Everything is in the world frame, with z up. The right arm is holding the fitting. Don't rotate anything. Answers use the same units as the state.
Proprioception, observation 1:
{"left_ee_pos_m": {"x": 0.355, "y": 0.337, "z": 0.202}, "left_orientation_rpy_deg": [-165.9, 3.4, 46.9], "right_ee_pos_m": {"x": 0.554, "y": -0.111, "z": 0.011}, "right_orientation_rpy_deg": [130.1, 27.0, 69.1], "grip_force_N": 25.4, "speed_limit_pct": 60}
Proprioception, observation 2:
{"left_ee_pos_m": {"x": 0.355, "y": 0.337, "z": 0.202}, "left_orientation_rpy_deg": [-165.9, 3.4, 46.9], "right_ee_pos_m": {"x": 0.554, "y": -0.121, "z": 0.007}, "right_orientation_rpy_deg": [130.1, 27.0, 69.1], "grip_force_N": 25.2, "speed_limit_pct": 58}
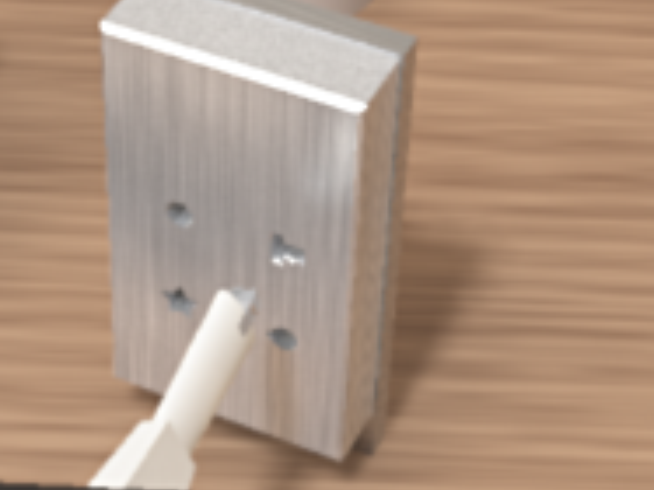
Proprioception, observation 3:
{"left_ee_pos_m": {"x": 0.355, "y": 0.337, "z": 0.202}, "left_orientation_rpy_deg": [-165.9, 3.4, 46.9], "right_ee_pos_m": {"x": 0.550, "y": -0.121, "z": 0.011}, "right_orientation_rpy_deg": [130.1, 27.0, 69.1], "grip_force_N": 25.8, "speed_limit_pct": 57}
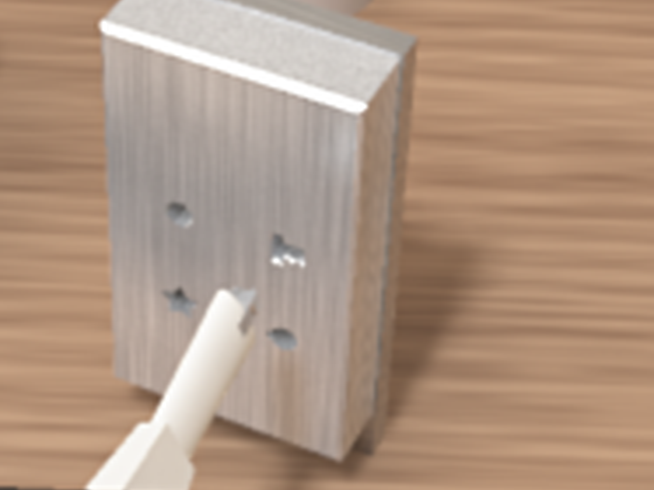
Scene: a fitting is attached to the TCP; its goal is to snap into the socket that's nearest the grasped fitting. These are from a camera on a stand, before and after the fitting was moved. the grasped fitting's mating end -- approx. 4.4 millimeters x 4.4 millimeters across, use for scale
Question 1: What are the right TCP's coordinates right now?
{"x": 0.550, "y": -0.121, "z": 0.011}
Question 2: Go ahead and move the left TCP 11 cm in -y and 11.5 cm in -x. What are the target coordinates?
{"x": 0.240, "y": 0.227, "z": 0.202}
